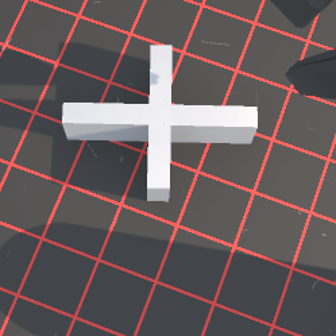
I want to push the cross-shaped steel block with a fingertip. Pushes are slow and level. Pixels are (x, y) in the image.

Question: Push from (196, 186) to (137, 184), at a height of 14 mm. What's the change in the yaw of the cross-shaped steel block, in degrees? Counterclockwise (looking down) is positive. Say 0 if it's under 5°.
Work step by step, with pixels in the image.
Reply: In the image, it goes mostly left.
The center of mass is at (159, 123).
The push's line passes below the center of mass.
Pushing left, below the center of mass, turns it clockwise.
Answer: -24
